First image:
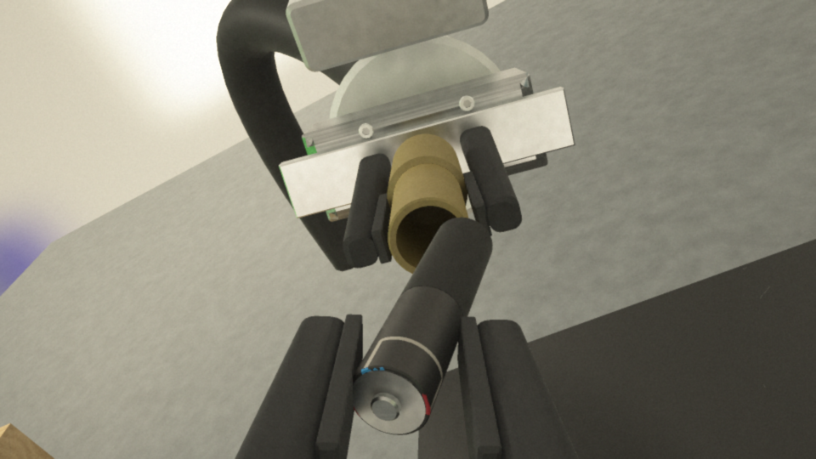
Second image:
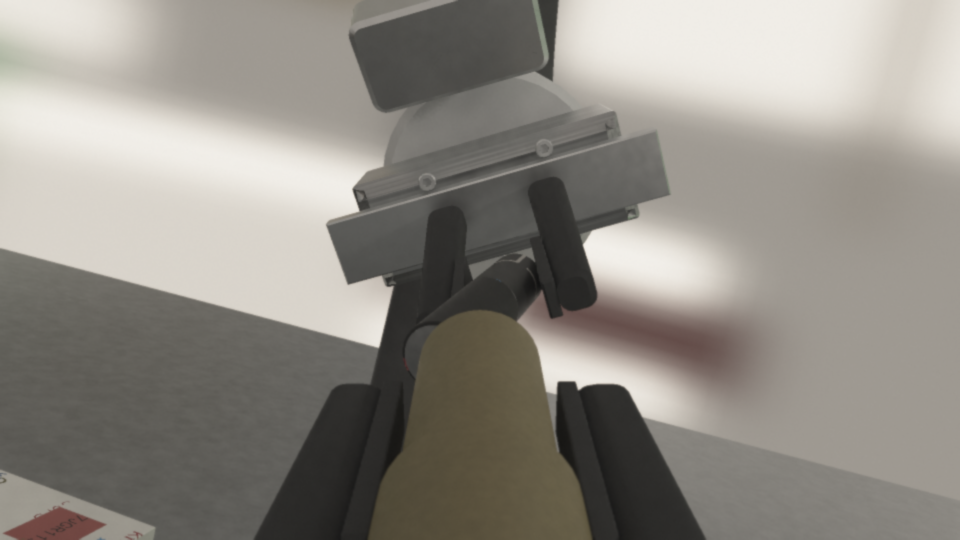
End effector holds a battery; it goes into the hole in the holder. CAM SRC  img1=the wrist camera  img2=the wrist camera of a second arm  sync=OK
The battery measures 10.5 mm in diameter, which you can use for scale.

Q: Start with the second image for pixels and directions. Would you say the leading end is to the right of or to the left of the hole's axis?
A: left
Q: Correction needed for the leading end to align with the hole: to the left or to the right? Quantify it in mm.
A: right, 6.0 mm
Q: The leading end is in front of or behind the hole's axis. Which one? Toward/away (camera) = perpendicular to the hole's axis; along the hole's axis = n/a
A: behind
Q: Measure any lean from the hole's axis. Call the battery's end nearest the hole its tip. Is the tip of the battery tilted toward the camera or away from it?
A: toward
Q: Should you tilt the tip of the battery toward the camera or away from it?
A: away
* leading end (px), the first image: (464, 242)
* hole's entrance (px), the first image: (430, 238)
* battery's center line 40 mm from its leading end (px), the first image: (397, 382)
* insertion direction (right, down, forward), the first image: [0.01, -0.30, 0.95]
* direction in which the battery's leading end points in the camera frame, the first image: [0.29, -0.41, 0.86]
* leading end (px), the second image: (436, 357)
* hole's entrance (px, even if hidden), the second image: (479, 365)
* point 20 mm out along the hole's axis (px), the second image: (479, 311)
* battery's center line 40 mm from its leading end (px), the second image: (511, 284)
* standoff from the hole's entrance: 4.4 mm
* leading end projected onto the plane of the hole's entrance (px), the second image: (434, 371)
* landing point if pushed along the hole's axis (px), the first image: (462, 235)
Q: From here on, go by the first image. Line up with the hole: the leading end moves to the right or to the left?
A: left
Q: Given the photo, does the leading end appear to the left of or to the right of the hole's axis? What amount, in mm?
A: right, 6.1 mm
